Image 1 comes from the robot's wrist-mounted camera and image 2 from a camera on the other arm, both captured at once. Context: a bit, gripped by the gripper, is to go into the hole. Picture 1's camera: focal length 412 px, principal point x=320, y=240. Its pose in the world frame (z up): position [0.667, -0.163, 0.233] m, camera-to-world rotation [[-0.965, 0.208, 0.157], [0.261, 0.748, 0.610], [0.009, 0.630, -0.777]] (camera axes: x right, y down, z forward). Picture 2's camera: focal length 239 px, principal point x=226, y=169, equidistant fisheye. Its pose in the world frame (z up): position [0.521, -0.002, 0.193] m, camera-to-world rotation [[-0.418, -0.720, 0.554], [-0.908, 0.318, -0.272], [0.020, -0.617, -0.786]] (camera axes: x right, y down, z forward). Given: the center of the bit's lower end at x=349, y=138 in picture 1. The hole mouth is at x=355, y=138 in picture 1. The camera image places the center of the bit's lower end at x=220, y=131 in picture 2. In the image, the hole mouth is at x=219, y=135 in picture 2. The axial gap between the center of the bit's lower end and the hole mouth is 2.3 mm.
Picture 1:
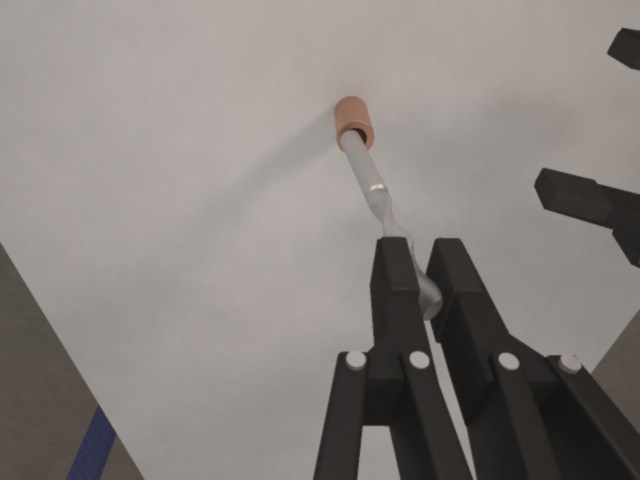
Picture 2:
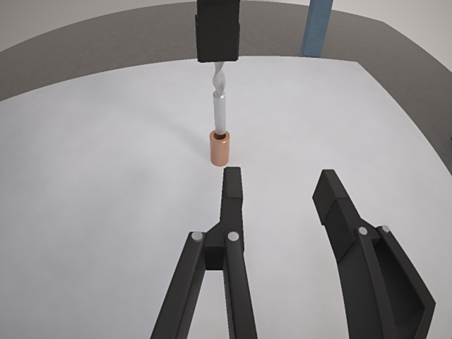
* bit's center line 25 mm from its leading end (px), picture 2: x=219, y=114
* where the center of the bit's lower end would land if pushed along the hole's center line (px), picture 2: x=220, y=133
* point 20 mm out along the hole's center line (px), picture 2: x=219, y=119

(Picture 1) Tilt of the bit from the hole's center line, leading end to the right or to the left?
left

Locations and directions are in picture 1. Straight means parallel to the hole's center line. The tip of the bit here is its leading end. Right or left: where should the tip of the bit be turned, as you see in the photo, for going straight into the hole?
right
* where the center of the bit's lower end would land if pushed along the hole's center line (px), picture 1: x=349, y=136
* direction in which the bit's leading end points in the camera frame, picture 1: [-0.18, -0.66, 0.73]

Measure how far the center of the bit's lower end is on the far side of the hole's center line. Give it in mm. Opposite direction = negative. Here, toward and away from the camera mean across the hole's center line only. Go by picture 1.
-1.9

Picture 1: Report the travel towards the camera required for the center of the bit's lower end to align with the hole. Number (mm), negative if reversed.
-1.9
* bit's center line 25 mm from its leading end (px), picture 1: x=362, y=164
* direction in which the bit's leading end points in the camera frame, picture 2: [0.00, 0.47, 0.88]

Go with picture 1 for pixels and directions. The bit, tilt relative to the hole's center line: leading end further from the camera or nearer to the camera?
nearer
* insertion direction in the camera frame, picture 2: [-0.02, 0.62, 0.79]
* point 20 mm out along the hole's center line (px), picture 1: x=358, y=157
